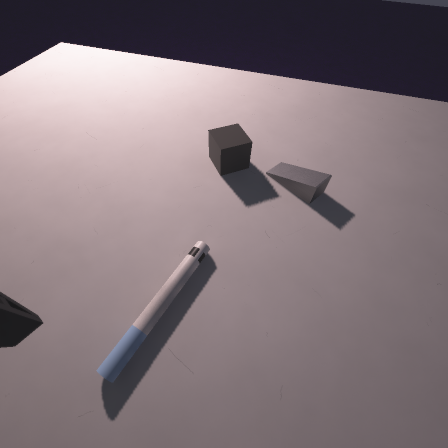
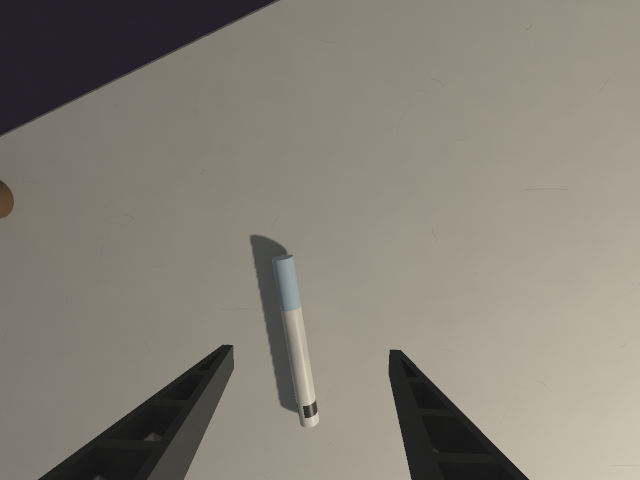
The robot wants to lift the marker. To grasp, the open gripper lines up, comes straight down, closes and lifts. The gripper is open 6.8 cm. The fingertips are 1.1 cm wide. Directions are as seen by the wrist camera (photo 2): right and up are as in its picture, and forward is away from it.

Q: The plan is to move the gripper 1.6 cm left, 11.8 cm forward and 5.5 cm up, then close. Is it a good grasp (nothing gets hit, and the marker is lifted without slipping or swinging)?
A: No
